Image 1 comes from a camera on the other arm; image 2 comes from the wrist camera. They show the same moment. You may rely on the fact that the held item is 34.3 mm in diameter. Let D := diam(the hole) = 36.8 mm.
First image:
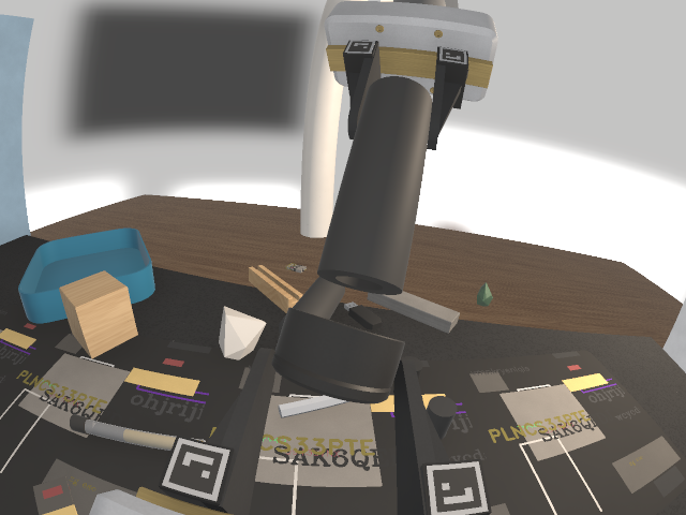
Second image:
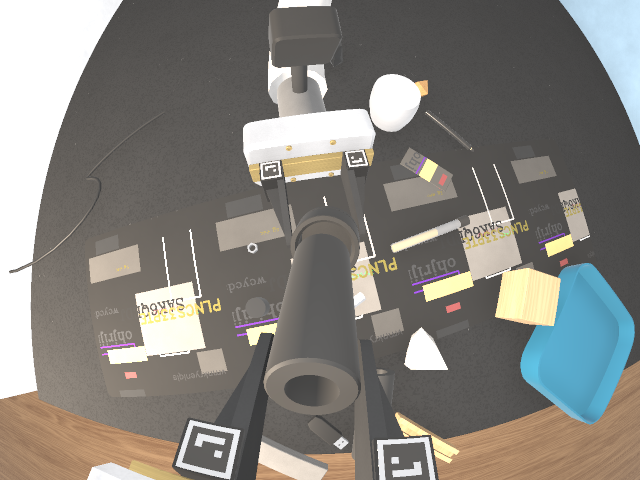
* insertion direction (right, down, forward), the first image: [-0.29, 0.94, -0.19]

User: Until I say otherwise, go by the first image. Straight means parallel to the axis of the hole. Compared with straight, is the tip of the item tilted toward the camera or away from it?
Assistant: The tip is tilted 3° toward the camera.

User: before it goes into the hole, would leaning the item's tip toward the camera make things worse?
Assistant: yes
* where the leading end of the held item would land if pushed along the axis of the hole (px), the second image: (324, 248)

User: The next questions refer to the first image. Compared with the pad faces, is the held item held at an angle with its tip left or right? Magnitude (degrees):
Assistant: 0 degrees
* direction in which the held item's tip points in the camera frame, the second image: [0.04, -0.42, 0.91]
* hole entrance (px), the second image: (324, 248)

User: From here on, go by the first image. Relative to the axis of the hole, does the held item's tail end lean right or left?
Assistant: left

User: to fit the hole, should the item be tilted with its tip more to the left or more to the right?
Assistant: left
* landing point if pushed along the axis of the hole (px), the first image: (346, 325)
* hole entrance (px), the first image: (346, 325)
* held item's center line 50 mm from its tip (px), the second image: (318, 309)
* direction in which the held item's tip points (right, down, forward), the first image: [-0.23, 0.94, -0.25]
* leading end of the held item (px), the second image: (322, 259)
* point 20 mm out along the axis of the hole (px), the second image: (321, 262)
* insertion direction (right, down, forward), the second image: [0.11, -0.37, 0.92]
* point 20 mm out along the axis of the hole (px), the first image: (361, 276)
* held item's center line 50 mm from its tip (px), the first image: (383, 174)
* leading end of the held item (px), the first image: (359, 283)

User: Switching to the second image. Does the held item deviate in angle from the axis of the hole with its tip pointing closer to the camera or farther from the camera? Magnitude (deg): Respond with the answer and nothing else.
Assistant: closer, 2 degrees

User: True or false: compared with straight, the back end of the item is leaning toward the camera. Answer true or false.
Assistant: false
